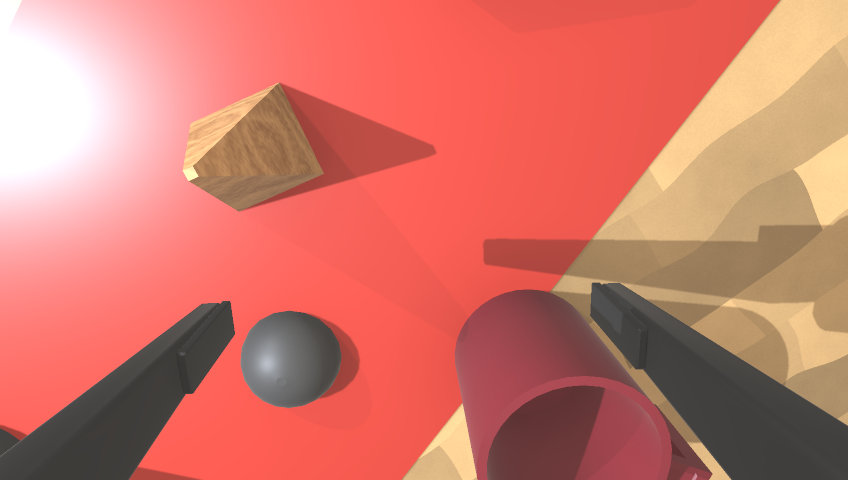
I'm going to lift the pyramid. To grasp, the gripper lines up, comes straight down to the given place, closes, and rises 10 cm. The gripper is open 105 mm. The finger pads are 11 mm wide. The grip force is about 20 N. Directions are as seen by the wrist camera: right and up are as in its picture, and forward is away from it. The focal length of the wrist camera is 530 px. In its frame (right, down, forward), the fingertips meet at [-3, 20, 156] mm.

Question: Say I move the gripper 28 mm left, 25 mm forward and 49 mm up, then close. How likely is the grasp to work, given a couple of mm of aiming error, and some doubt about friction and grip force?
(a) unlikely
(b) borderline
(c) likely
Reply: b
